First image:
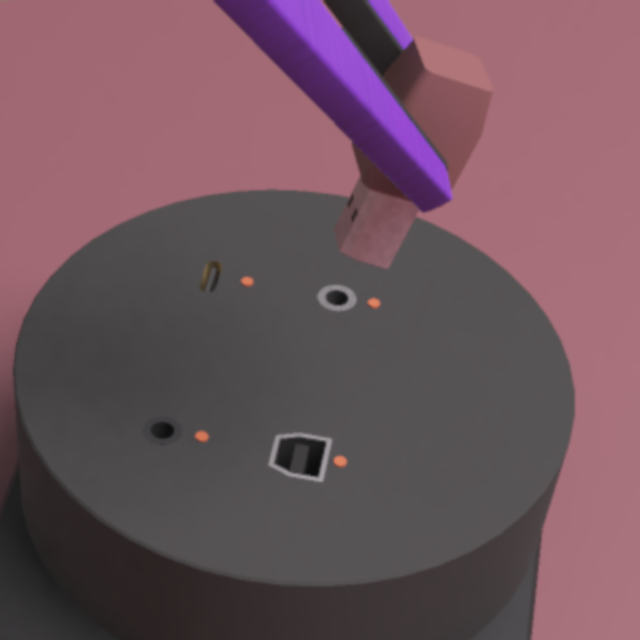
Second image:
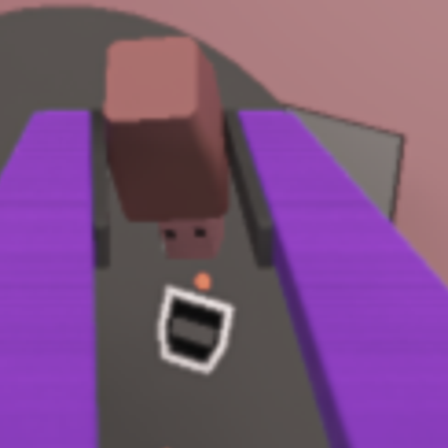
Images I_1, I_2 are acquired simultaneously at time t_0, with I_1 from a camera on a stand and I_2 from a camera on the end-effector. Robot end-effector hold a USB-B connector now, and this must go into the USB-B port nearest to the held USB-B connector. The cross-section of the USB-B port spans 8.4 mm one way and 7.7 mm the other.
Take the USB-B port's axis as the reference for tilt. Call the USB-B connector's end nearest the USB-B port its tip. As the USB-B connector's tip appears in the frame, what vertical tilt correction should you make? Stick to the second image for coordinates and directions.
Tip tilted up
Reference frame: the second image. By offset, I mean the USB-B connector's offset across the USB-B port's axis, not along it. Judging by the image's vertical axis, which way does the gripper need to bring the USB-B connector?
Down
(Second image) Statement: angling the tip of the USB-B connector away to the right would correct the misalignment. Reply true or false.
false
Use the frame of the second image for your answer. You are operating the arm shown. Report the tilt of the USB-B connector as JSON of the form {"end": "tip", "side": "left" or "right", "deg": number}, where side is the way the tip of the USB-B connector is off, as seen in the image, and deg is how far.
{"end": "tip", "side": "right", "deg": 6}
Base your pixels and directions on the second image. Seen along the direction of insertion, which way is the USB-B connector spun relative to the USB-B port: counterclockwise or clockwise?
It's spun counterclockwise.
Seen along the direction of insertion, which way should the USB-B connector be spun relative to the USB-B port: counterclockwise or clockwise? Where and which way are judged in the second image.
It should be spun clockwise.
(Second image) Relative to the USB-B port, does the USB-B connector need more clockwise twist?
Yes.
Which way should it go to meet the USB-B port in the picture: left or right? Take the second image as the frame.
Left
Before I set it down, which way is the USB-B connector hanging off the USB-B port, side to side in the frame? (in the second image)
Right
